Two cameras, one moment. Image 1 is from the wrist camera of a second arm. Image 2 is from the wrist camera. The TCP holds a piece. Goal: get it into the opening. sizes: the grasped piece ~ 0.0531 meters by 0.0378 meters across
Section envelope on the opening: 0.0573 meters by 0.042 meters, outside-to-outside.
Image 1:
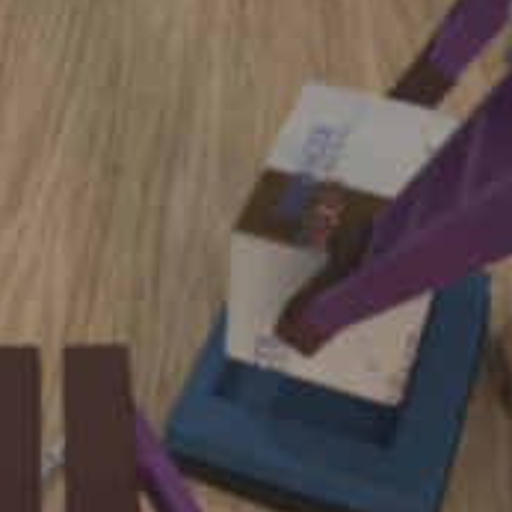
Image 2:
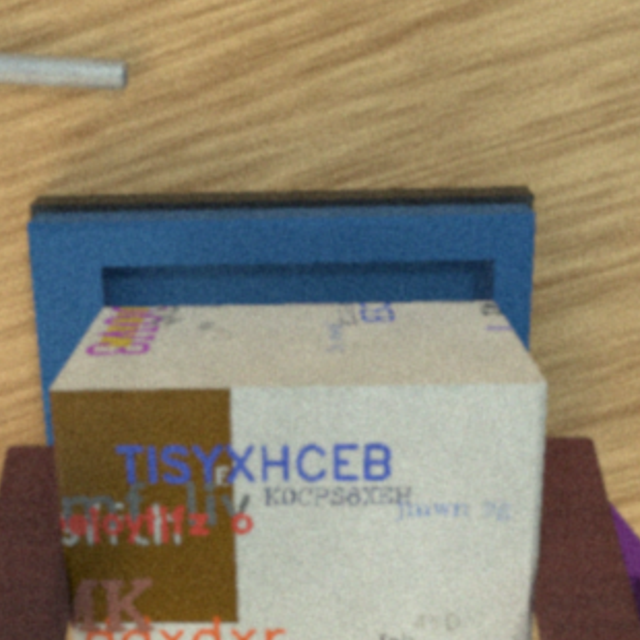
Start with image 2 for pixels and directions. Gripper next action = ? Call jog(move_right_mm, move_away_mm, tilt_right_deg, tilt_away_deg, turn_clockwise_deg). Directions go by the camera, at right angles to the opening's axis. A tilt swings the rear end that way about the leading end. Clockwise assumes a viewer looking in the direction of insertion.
jog(0.0, -1.0, 0, 0, 0)
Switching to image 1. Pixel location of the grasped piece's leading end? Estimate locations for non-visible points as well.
[344, 296]
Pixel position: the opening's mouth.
[334, 330]
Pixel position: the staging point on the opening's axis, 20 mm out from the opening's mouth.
[344, 267]
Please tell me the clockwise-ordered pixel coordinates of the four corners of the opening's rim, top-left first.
[285, 230], [443, 272], [390, 451], [207, 394]
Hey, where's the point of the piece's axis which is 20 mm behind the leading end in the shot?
[354, 229]
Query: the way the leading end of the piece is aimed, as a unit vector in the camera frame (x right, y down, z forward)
[0.12, 0.69, 0.71]
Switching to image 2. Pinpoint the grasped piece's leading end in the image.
[299, 432]
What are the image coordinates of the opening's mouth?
[299, 399]
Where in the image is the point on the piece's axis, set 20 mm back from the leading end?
[299, 489]
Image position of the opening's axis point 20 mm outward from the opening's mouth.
[299, 448]
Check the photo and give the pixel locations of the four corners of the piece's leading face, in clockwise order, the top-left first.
[110, 312], [486, 306], [476, 545], [127, 548]
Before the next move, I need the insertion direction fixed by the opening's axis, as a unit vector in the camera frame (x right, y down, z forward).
[0.02, -0.32, 0.95]
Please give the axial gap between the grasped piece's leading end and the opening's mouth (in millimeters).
11.4
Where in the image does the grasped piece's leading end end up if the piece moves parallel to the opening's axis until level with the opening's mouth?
[299, 405]
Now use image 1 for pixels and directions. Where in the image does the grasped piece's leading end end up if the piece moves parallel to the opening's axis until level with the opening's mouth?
[338, 331]
